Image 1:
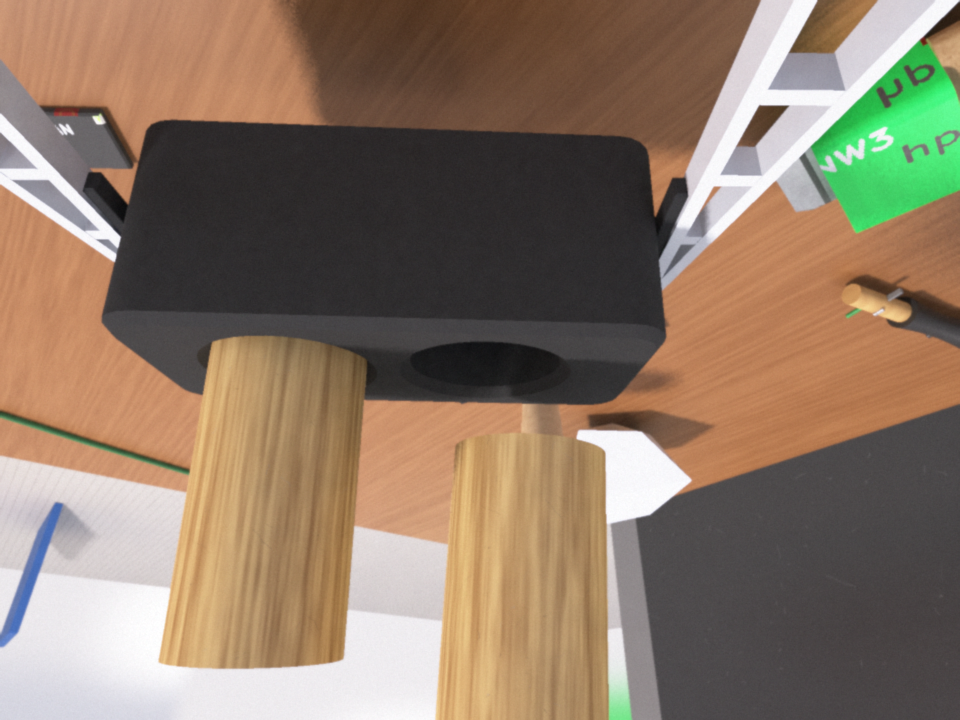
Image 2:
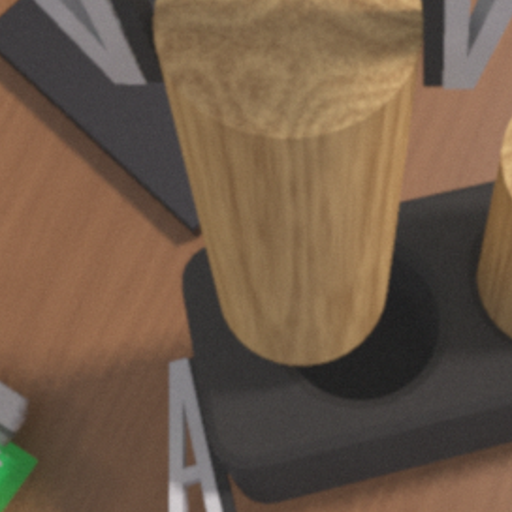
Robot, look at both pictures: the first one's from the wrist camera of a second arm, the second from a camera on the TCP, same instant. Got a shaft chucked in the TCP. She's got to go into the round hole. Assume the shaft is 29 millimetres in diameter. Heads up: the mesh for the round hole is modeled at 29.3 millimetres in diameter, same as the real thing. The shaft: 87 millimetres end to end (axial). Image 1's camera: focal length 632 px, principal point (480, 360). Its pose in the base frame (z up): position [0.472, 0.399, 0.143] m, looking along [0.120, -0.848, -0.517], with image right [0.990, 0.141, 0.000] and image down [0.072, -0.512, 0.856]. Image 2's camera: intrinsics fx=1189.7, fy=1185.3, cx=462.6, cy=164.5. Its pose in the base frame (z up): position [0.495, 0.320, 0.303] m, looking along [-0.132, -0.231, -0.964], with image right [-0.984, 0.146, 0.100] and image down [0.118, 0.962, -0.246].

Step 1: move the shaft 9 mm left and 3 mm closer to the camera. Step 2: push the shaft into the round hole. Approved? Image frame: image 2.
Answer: Not yet. That move goes the wrong way. Swing the shaft's tail end 3 degrees left, pivoting on its leading end. Move the shaft 9 mm right and 3 mm closer to the camera. Then guide it straight in.
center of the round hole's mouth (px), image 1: (484, 373)
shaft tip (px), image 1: (529, 452)
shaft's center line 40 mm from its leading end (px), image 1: (522, 682)
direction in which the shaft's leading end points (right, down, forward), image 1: [0.06, -0.93, 0.36]
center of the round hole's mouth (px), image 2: (361, 319)
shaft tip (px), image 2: (303, 284)
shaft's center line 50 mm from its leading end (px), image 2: (297, 163)
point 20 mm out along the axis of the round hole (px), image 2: (358, 284)
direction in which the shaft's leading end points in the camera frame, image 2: [-0.10, 0.42, 0.90]
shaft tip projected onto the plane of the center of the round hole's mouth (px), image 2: (308, 310)
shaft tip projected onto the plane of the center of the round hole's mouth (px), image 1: (528, 381)
